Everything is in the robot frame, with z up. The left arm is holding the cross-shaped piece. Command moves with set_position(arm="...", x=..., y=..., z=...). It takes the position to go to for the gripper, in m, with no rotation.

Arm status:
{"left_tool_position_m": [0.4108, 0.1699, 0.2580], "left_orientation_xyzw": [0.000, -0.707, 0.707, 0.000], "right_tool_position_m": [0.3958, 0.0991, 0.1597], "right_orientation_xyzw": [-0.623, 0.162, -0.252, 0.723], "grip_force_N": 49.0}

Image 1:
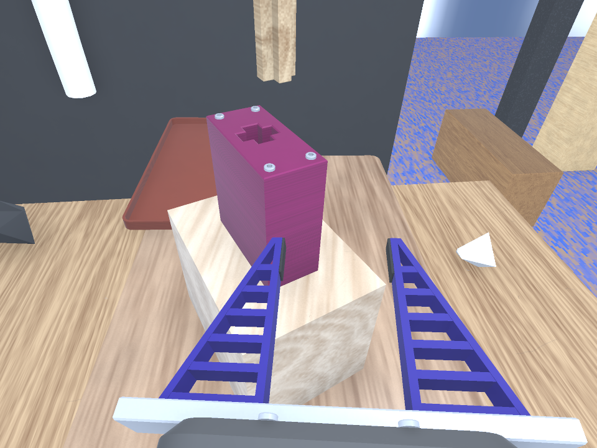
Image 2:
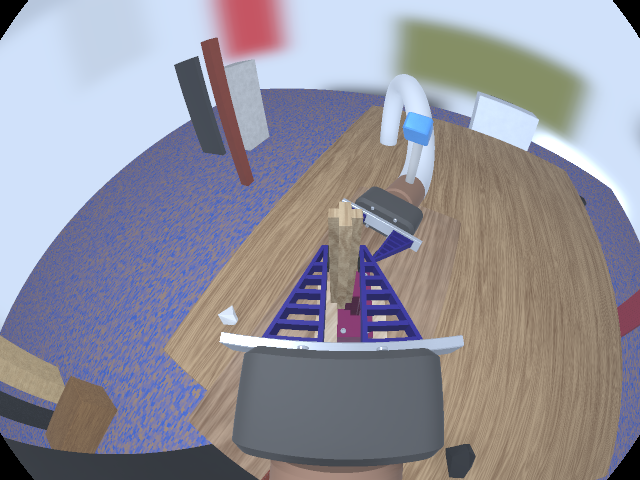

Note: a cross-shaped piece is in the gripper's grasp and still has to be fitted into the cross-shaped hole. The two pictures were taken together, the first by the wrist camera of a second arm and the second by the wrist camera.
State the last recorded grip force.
49.0 N
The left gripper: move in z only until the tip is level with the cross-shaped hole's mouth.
set_position(arm="left", x=0.4108, y=0.1699, z=0.2342)
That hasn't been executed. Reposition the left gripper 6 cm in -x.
set_position(arm="left", x=0.3508, y=0.1699, z=0.2580)
